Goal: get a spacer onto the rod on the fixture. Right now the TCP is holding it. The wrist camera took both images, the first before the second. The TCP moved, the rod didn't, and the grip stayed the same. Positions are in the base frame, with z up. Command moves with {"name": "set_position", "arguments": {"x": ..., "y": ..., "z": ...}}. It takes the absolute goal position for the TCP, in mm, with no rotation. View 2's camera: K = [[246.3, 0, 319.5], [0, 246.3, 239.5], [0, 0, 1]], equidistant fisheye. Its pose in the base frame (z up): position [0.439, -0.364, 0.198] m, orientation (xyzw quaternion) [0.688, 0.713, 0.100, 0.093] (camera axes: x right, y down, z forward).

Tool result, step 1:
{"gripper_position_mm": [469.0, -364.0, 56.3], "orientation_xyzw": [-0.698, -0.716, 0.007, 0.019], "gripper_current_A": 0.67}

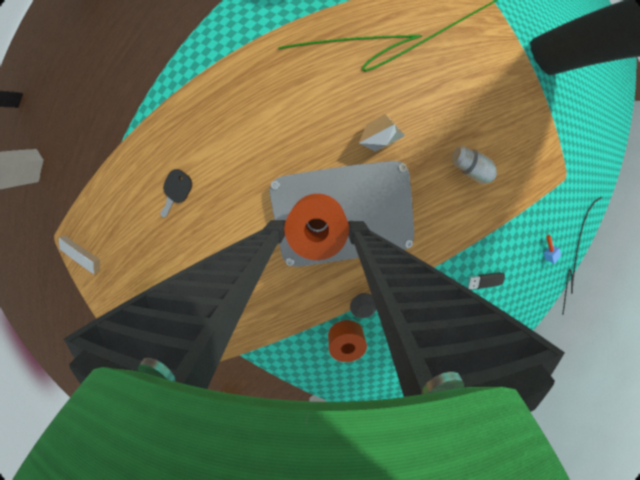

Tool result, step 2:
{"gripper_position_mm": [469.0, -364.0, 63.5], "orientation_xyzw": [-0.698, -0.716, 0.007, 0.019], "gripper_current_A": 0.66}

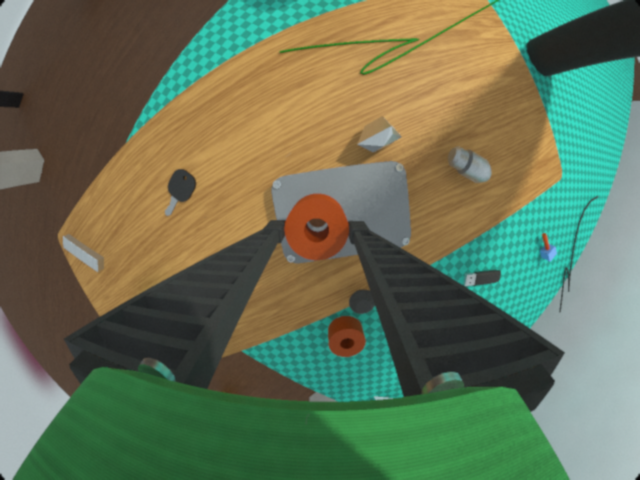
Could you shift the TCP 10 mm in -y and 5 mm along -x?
{"name": "set_position", "arguments": {"x": 464.0, "y": -374.0, "z": 63.5}}

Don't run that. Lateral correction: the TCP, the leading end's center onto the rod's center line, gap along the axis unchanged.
{"name": "set_position", "arguments": {"x": 469.0, "y": -364.0, "z": 63.5}}

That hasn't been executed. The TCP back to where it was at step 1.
{"name": "set_position", "arguments": {"x": 469.0, "y": -364.0, "z": 56.3}}
